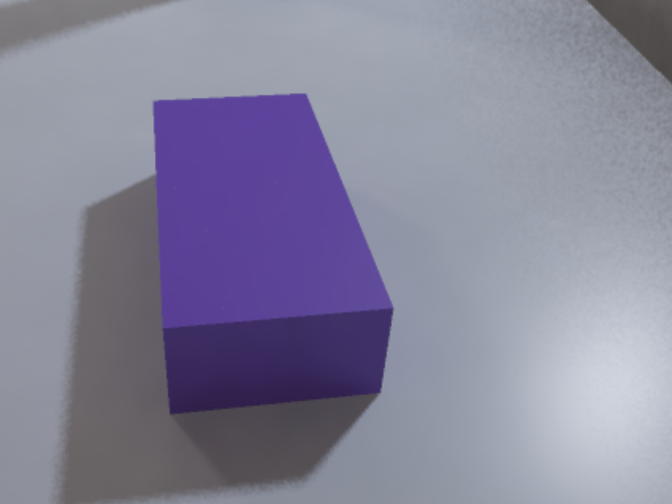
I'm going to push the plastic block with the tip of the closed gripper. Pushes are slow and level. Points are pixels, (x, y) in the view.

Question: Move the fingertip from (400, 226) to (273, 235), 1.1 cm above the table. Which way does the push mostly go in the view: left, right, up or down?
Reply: left

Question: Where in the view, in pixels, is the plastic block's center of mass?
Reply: (250, 225)

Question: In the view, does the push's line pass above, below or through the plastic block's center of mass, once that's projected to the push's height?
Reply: Through it

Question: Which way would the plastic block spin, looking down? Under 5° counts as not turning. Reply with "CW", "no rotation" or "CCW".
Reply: no rotation
